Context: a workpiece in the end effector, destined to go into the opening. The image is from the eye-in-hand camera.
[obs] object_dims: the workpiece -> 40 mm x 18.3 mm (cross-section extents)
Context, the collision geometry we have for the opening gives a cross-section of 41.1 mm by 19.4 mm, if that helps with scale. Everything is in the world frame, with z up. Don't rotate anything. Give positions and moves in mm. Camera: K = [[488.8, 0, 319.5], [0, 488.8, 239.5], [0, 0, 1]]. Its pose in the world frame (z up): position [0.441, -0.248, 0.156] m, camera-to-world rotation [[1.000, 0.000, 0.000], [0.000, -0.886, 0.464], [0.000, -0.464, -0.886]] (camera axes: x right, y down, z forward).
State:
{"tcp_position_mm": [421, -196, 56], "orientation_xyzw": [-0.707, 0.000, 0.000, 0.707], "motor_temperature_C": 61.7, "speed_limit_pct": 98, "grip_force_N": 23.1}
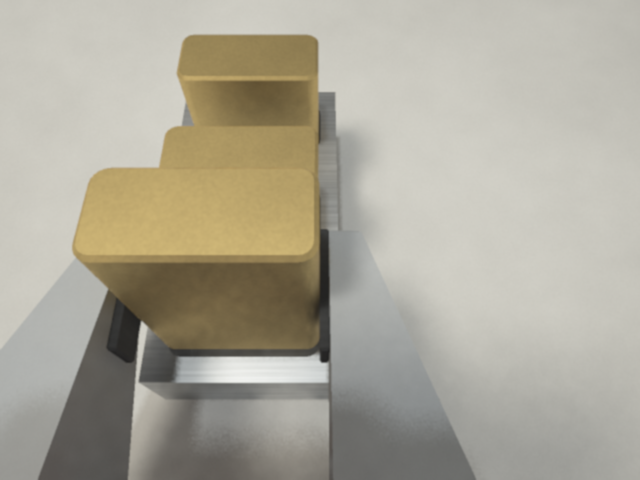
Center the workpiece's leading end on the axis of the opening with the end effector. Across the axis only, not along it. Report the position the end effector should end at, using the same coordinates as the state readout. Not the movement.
[421, -196, 56]
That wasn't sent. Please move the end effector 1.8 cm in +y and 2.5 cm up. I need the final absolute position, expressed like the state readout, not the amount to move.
[421, -178, 81]
